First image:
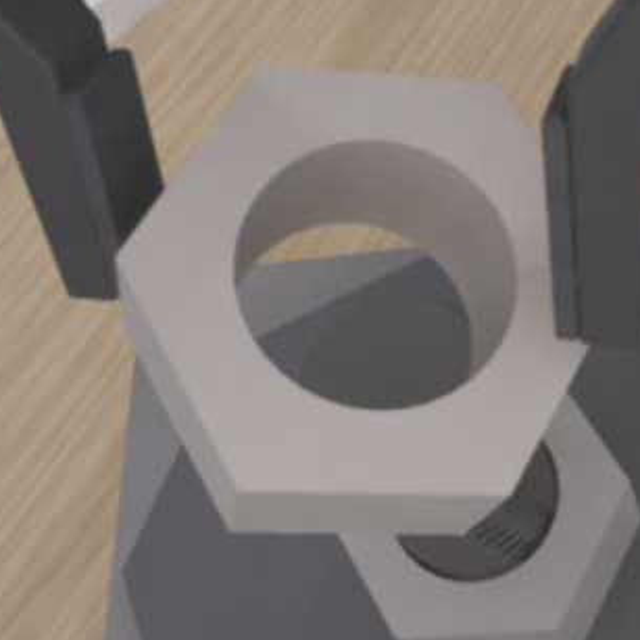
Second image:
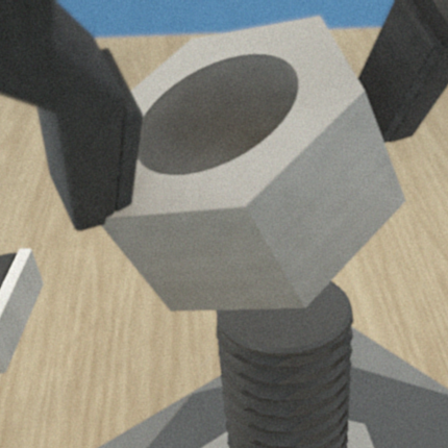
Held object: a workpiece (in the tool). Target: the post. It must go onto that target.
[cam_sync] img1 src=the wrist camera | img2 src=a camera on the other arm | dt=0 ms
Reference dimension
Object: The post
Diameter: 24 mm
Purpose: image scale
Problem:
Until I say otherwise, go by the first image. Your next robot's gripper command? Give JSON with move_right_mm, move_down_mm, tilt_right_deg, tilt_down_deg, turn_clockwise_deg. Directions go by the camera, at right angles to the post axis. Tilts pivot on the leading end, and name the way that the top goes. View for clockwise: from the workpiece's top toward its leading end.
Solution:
{"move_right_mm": -0.4, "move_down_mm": -1.8, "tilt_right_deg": -23, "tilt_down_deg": -5, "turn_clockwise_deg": 0}
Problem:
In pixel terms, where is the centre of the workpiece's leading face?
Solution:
(351, 338)
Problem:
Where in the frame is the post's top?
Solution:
(392, 383)
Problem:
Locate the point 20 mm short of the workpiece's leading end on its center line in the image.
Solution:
(377, 271)
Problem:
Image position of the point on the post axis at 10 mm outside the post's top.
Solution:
(368, 350)
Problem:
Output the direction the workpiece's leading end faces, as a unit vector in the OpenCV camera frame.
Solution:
[-0.20, 0.39, 0.90]
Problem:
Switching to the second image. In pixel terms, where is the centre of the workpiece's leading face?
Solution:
(272, 212)
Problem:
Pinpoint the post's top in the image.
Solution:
(284, 305)
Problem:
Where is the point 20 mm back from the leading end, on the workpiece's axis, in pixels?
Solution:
(215, 113)
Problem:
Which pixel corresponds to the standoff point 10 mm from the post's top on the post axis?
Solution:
(282, 257)
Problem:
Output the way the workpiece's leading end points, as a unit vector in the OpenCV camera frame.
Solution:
[0.32, 0.60, 0.73]
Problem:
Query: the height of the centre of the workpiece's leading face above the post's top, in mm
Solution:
18 mm
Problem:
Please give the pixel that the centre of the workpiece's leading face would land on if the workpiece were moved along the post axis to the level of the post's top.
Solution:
(275, 302)
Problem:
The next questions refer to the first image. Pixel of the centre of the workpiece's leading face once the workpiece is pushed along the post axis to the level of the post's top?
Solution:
(395, 398)
